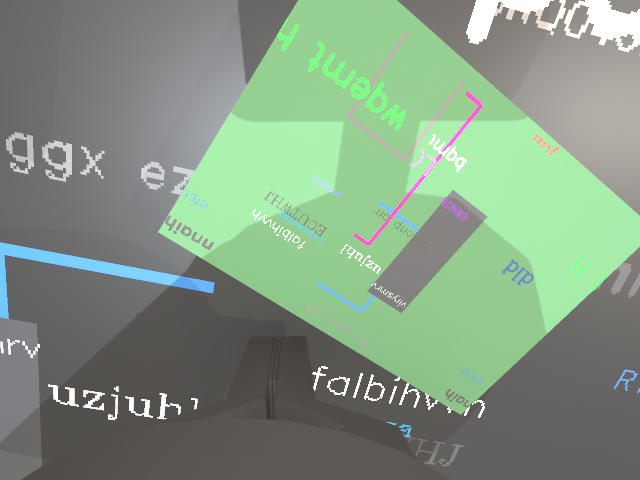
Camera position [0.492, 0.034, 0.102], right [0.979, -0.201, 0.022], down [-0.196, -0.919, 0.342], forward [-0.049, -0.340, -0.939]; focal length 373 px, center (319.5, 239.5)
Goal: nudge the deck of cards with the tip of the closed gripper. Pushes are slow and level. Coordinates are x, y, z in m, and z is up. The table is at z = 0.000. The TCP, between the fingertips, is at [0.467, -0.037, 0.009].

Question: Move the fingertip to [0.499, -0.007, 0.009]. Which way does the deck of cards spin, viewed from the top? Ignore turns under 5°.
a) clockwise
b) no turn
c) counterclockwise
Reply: b
